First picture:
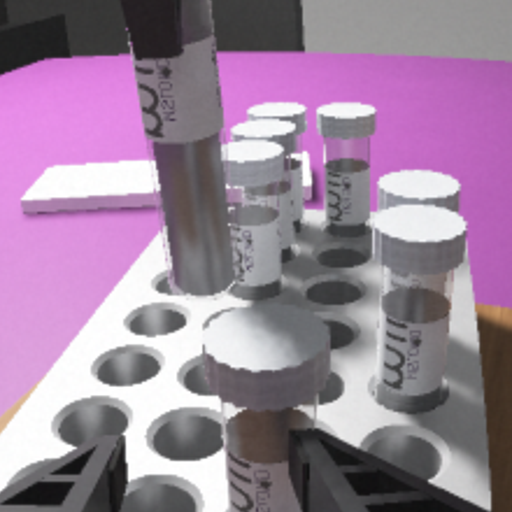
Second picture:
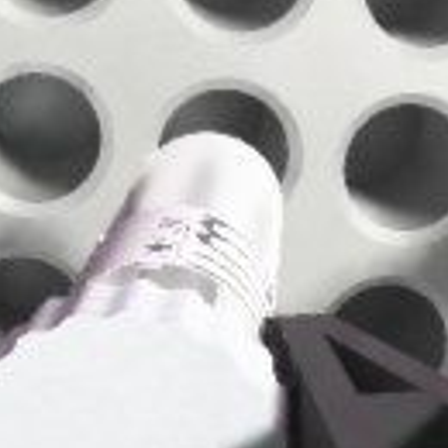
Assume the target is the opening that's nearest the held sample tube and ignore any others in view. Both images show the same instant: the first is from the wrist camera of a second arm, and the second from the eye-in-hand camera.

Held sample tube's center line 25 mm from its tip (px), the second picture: (192, 251)
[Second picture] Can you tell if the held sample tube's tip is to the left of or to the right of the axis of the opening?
Left
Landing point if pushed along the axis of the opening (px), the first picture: (214, 382)
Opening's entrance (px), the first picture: (216, 373)
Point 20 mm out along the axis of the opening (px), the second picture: (234, 182)
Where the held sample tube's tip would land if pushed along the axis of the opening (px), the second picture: (193, 158)
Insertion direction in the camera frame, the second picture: [0.03, -0.08, 1.00]
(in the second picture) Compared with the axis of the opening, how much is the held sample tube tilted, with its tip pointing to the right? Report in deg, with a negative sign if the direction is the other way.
+7
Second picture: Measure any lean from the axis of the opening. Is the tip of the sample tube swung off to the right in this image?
Yes.
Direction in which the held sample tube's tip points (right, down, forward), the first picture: [0.13, 0.82, 0.56]
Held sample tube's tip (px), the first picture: (205, 282)
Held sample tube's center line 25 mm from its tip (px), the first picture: (194, 201)
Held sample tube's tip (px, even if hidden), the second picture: (206, 205)
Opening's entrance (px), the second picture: (224, 156)
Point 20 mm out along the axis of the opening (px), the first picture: (211, 315)
